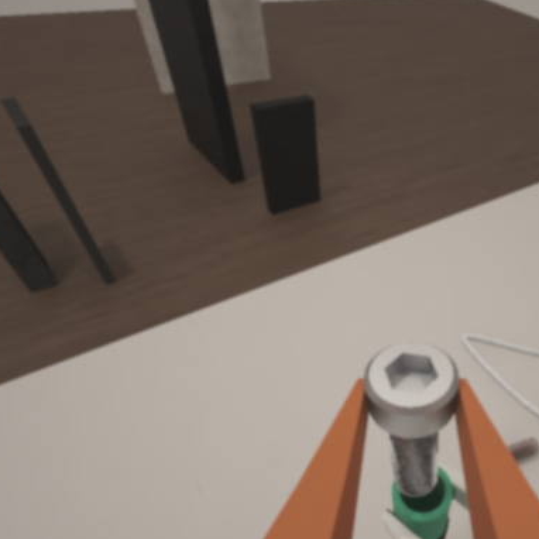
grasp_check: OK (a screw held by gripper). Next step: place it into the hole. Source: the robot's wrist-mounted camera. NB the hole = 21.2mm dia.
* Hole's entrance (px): (422, 489)
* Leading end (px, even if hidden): (415, 477)
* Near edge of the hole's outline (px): (421, 513)
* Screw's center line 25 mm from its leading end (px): (414, 450)
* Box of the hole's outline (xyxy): [399, 467, 445, 513]
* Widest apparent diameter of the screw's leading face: 40 px
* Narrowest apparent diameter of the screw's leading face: 36 px
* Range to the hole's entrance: 20.4 cm
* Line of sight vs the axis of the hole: 20°
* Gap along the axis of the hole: 3.3 mm
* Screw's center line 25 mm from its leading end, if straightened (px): (416, 454)
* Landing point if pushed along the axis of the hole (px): (415, 480)

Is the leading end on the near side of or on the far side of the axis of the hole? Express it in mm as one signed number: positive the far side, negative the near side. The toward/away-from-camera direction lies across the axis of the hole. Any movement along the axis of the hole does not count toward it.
4.3

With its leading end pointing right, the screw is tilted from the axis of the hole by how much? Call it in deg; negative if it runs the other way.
2

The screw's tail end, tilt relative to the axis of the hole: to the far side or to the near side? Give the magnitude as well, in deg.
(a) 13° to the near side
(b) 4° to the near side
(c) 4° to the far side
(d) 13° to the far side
c

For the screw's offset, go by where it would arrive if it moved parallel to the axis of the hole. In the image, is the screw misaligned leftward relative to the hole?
Yes

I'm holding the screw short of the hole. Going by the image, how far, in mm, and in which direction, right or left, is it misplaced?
3.5 mm, left
